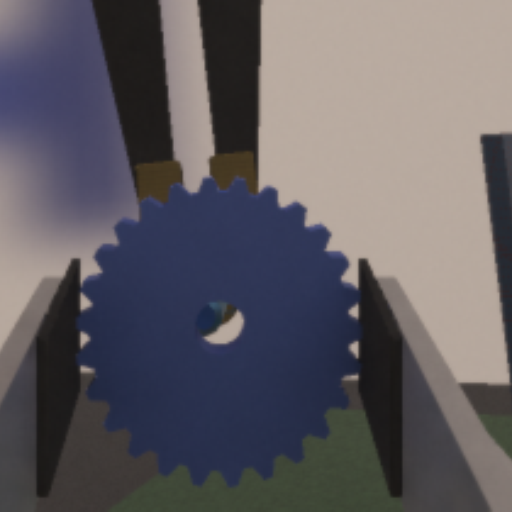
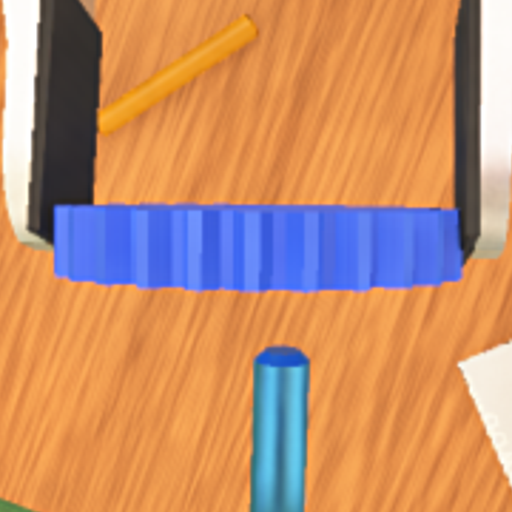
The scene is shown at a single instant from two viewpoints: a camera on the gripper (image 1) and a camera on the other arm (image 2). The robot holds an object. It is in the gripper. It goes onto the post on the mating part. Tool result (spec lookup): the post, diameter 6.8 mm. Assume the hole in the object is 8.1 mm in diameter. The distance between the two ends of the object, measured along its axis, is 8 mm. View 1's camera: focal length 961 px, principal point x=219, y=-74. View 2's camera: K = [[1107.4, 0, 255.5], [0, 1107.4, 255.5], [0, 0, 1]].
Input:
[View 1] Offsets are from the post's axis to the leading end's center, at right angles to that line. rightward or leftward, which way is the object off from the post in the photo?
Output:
rightward
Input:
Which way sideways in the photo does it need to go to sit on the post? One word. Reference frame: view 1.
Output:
left
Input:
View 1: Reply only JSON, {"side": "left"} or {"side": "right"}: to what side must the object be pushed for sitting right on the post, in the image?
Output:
{"side": "left"}
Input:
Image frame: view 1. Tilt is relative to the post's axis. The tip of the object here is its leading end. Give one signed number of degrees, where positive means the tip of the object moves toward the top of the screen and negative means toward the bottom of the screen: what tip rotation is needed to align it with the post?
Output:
-6
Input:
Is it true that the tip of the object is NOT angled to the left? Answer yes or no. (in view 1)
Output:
no
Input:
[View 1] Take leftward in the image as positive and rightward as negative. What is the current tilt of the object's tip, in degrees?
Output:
2°
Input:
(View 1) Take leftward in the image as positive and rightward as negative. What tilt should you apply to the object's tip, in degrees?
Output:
-2°
